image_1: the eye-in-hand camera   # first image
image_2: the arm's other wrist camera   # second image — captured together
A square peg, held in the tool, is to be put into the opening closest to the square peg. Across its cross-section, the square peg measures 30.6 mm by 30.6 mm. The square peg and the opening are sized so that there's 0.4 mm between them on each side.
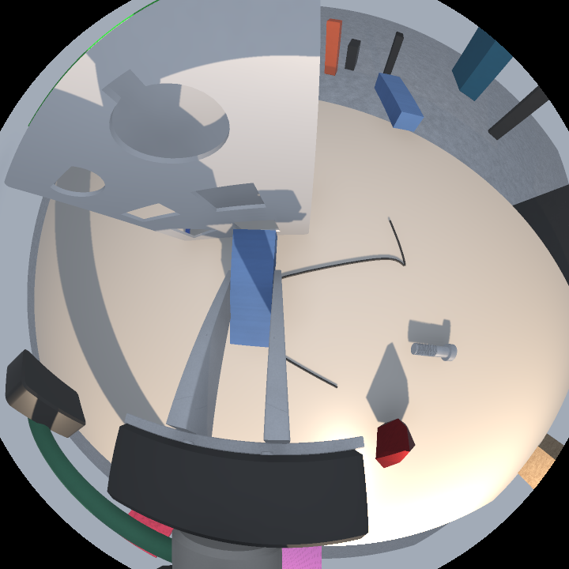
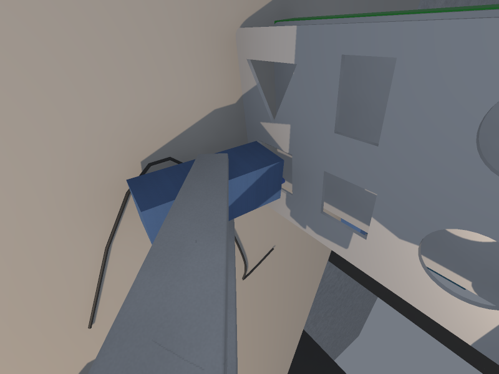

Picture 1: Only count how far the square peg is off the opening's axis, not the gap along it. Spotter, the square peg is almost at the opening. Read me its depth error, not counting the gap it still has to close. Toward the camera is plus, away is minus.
-2.6 mm
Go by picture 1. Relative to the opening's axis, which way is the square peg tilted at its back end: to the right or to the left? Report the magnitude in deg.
3° left
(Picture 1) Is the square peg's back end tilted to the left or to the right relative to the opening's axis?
Left
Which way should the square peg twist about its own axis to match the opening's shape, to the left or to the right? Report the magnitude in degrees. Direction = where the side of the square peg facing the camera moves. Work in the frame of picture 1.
5° left
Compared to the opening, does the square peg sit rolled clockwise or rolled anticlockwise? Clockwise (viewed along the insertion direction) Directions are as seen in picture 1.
Clockwise
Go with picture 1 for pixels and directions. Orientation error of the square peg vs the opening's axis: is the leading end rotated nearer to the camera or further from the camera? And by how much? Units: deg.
5° nearer
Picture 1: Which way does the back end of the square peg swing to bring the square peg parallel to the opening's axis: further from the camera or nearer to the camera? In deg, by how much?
5° nearer
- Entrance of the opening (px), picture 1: [256, 227]
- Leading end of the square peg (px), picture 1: [257, 232]
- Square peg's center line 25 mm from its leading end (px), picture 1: [255, 264]
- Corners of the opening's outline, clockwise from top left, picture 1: [230, 223], [273, 220], [279, 231], [243, 232]
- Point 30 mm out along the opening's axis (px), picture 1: [255, 265]
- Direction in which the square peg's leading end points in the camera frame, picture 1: [0.06, -0.99, -0.10]
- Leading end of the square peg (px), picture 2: [268, 169]
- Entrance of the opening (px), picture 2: [274, 168]
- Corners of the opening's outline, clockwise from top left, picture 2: [258, 141], [290, 155], [291, 196], [262, 178]
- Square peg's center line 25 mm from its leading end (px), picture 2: [237, 180]
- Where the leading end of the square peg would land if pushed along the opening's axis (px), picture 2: [272, 167]
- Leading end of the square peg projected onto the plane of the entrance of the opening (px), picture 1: [257, 228]
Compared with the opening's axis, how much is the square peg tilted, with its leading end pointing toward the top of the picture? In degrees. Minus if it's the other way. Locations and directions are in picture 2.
-6
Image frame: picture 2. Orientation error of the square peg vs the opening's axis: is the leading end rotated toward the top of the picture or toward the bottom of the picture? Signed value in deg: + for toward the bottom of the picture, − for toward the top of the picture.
6
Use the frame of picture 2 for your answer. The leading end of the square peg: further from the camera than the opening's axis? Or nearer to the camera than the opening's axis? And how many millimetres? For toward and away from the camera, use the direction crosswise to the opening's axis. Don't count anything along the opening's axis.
2.1 mm further
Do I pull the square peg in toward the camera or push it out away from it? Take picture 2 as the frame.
Pull it in toward the camera, 2.1 mm.
